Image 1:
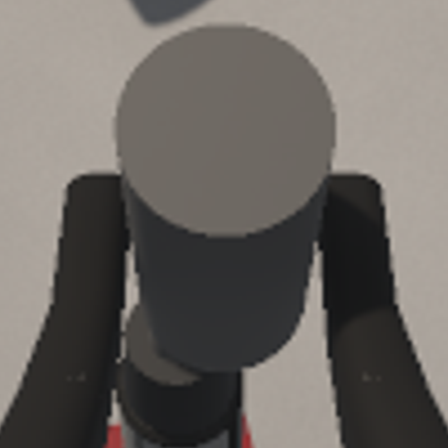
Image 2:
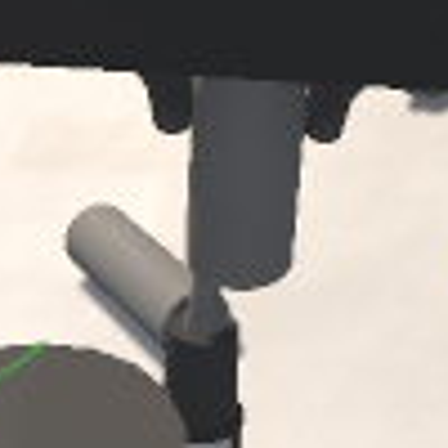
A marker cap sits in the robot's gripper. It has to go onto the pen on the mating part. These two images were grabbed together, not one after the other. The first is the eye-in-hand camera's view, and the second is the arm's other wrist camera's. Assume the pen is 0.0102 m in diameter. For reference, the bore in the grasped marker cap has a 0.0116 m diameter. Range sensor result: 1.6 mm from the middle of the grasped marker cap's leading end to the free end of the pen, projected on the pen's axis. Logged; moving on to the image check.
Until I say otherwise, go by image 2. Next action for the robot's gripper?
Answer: Tilt the marker cap's tail end 9° further from the camera, pivoting on its leading end. Move the marker cap 0.0040 m to the left. Then slide it straight on.
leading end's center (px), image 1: (222, 291)
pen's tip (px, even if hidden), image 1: (174, 299)
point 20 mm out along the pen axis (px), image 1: (169, 201)
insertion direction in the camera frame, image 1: [0.00, 0.40, 0.92]
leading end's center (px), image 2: (238, 258)
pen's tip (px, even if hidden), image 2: (206, 268)
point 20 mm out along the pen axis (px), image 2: (215, 124)
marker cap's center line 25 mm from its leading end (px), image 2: (250, 90)
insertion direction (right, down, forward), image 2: [-0.08, 0.94, 0.34]
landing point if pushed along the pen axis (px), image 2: (238, 269)
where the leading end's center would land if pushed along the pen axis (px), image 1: (222, 298)

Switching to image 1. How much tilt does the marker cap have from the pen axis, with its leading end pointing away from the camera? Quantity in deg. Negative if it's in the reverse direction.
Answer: 9
